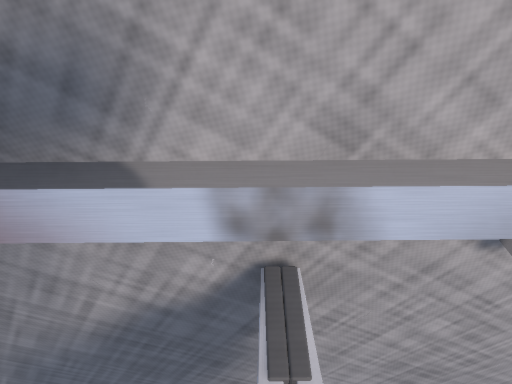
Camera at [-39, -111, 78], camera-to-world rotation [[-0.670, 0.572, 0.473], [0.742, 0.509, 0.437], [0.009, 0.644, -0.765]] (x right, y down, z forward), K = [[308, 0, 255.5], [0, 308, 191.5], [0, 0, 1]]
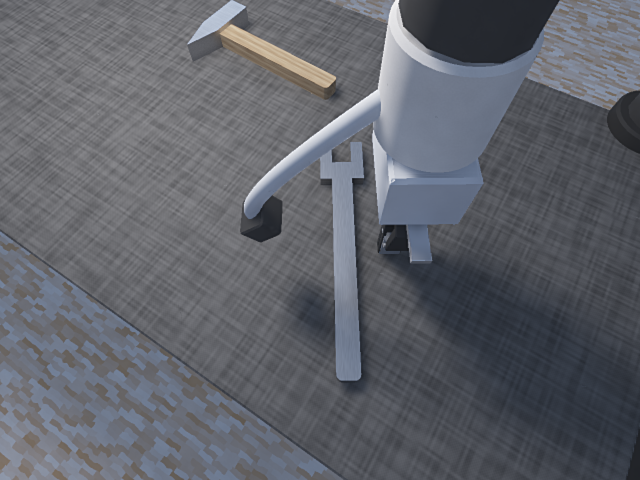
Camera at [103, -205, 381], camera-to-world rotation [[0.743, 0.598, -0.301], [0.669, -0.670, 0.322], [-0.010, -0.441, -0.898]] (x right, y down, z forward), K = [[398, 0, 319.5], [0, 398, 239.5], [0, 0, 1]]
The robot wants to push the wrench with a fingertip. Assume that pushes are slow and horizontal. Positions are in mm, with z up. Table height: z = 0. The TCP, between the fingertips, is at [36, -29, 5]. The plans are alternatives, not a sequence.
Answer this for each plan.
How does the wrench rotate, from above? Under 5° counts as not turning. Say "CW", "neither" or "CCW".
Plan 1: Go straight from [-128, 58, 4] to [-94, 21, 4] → neither
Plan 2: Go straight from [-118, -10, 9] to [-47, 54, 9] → CW
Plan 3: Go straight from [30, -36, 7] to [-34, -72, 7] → CW
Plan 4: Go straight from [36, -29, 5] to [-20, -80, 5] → CW
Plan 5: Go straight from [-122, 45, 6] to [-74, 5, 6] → neither
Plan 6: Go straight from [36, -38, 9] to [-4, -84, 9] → CW
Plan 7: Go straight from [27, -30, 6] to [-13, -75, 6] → CW
